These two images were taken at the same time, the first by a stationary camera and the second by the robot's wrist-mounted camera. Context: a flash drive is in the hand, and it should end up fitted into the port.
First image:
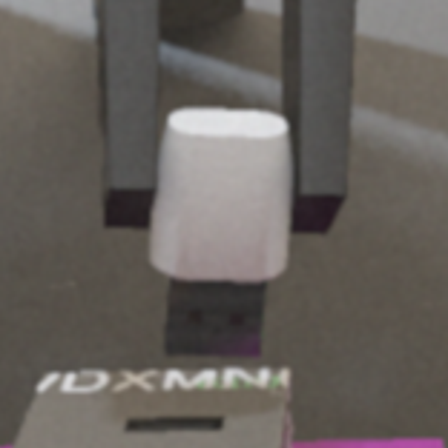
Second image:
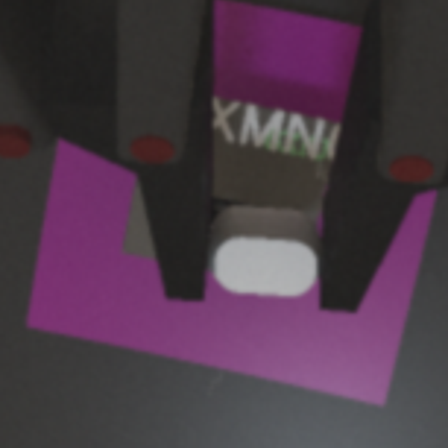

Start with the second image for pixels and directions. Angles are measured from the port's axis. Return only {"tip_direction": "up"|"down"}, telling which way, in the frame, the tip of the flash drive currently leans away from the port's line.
{"tip_direction": "up"}
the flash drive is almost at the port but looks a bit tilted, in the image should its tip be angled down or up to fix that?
its tip should be angled down.
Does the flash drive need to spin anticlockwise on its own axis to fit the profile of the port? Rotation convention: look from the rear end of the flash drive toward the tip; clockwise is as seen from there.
no
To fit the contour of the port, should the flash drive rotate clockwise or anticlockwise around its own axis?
clockwise
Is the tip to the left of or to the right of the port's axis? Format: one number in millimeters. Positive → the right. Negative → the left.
5.2
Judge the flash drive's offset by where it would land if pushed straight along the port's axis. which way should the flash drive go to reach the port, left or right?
left
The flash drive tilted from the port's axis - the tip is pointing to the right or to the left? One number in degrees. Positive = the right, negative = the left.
-5
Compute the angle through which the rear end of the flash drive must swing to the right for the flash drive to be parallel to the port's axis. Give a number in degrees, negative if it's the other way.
-5
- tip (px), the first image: (211, 349)
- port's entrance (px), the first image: (174, 424)
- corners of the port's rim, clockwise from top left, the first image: (127, 417), (225, 415), (222, 430), (123, 432)
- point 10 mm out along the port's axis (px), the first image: (170, 349)
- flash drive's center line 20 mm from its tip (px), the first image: (221, 205)
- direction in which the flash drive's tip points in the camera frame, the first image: [-0.07, 0.91, 0.41]
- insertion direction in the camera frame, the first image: [0.04, 0.97, 0.26]
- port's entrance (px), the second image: (239, 216)
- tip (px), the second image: (264, 220)
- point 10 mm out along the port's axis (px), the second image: (233, 218)
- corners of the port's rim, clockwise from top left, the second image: (207, 195), (276, 210), (270, 237), (202, 222)
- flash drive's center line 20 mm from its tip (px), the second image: (265, 248)
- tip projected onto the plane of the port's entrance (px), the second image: (268, 218)
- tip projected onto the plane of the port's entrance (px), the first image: (215, 421)
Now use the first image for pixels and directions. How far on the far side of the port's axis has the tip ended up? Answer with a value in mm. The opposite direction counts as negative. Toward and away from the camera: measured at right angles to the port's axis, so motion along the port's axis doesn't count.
0.2
